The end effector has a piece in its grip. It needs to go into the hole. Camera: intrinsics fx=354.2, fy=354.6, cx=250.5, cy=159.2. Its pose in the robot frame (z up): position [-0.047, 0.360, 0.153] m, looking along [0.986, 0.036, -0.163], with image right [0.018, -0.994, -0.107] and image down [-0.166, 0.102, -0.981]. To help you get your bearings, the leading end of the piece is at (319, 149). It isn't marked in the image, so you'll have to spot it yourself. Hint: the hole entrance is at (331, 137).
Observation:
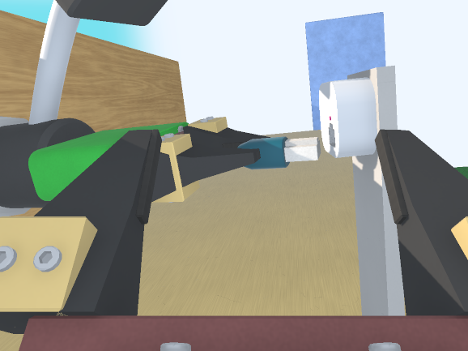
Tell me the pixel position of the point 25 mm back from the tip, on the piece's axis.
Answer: (266, 153)
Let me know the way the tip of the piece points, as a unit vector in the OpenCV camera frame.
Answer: [0.95, -0.06, -0.31]
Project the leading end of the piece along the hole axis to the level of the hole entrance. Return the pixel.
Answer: (332, 148)
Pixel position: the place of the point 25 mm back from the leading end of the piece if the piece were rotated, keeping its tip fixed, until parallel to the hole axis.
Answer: (264, 155)
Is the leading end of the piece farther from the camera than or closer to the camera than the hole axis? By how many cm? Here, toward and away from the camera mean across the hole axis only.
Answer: Hard to tell from this view: probably between 0.20 cm closer and 0.80 cm farther. A closer look or another angle would help.
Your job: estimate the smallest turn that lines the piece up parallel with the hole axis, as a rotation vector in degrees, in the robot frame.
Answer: [0, 0, 16]
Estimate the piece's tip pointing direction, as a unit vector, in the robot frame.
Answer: [-0.28, -0.96, 0.01]
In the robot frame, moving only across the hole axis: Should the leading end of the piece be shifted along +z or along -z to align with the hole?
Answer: +z
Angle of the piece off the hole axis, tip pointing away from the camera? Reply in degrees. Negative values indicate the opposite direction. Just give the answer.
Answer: -16
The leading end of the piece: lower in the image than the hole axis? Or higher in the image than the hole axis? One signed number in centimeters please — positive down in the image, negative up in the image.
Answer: 0.51
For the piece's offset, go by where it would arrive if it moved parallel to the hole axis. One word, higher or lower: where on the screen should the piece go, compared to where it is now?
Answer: higher
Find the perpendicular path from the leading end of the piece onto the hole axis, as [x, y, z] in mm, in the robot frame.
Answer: [0.3, 0.0, 5.1]
